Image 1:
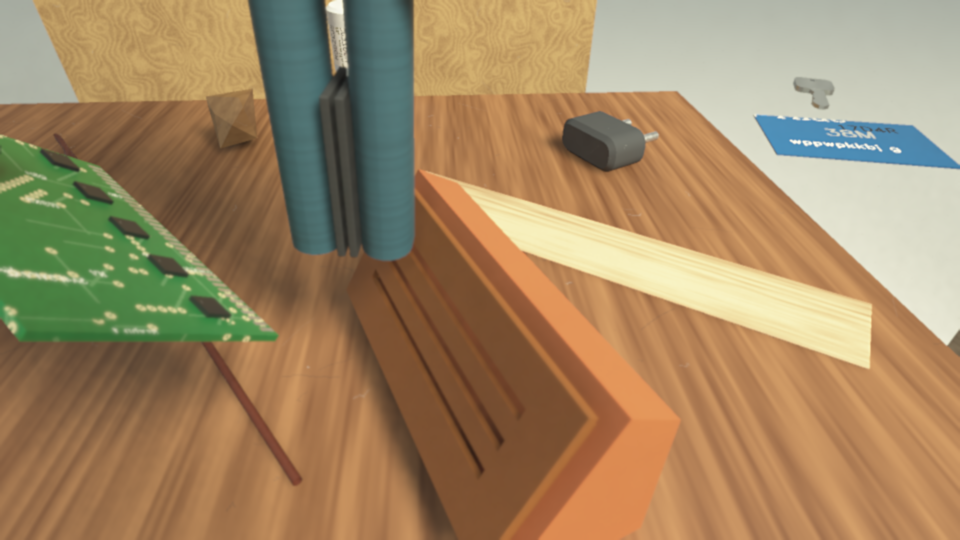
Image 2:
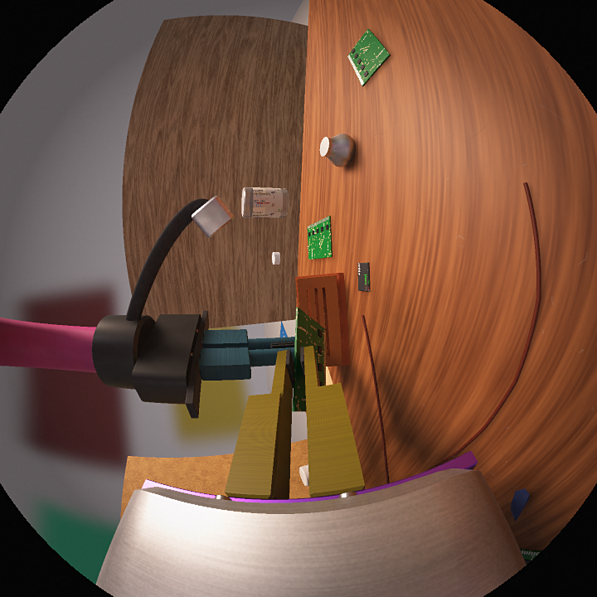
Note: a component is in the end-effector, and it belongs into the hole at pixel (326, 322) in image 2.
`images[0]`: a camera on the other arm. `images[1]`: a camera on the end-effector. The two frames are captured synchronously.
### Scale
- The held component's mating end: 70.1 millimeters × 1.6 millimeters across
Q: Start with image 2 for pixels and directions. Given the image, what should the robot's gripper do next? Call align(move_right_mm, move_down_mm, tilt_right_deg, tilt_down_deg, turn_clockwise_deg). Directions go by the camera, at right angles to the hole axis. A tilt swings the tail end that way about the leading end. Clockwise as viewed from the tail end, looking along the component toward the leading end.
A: align(-3.9, -32.3, 19, 27, 5)
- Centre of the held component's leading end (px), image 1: (179, 246)
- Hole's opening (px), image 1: (417, 354)
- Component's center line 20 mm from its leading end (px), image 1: (94, 228)
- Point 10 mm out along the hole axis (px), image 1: (380, 350)
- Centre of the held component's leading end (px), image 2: (325, 368)
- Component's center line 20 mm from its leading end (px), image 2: (314, 364)
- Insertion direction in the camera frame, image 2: [0.21, -0.02, 0.98]
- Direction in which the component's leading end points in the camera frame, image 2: [0.50, 0.43, 0.75]
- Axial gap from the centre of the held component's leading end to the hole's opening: 51 mm
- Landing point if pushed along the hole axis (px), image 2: (329, 352)
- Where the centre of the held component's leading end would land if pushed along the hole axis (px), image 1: (375, 282)
